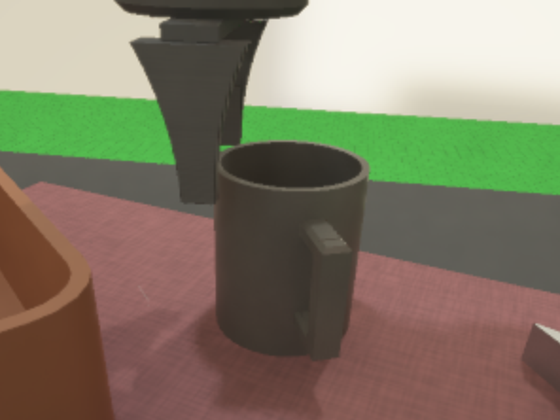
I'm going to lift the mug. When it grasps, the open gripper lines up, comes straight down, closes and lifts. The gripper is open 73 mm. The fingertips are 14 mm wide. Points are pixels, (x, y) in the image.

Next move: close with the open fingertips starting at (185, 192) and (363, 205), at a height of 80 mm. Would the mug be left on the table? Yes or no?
Yes
